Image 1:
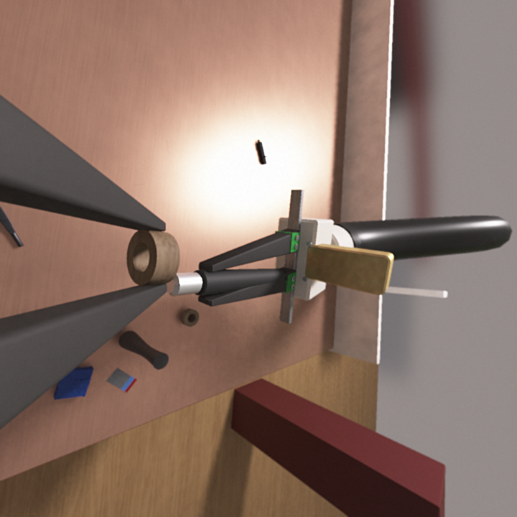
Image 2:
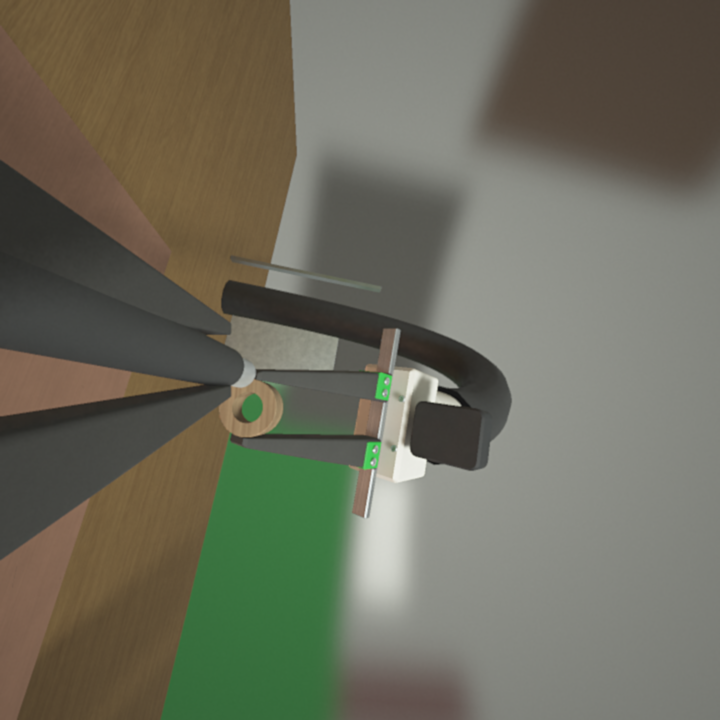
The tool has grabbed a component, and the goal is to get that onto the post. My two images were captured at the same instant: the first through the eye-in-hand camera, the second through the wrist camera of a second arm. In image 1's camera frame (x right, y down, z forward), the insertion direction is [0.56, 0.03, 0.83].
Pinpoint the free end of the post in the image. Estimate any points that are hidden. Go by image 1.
(169, 284)
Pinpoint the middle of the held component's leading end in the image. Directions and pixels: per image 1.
(164, 257)
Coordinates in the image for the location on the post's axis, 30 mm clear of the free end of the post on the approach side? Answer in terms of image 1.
(103, 290)
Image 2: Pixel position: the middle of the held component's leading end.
(247, 407)
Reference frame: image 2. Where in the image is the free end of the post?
(242, 373)
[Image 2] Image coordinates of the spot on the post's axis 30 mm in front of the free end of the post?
(264, 380)
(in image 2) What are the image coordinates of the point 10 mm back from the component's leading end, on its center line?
(255, 407)
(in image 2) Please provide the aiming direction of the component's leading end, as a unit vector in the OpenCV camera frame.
[0.00, -0.16, -0.99]
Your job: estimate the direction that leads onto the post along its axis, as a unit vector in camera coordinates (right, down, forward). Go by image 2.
[0.00, -0.16, -0.99]
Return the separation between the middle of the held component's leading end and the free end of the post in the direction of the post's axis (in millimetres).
5.4
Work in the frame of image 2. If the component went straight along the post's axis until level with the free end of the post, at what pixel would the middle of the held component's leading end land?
(242, 407)
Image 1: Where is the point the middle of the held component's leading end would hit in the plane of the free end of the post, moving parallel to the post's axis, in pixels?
(173, 258)
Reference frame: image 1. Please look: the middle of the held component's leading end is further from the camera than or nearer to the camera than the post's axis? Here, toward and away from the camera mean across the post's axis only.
Nearer
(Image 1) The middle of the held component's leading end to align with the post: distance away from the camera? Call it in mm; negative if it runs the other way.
3.8
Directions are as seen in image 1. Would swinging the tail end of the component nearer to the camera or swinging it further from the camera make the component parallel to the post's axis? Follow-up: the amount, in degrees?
0 deg
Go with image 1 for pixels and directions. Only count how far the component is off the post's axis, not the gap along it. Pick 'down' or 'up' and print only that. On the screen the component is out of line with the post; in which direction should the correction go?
down
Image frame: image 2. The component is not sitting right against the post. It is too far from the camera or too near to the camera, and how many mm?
Too near to the camera, by 3.4 mm.
